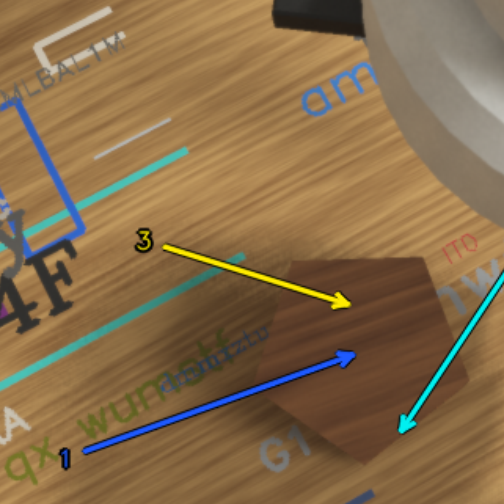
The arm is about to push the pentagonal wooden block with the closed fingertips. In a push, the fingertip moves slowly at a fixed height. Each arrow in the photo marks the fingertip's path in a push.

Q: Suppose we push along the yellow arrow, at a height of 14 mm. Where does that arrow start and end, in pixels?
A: From (164, 246) to (347, 304)

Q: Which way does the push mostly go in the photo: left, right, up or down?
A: right

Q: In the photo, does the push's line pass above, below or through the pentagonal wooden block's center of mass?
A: Above it

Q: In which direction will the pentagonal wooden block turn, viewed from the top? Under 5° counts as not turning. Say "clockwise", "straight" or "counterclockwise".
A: clockwise
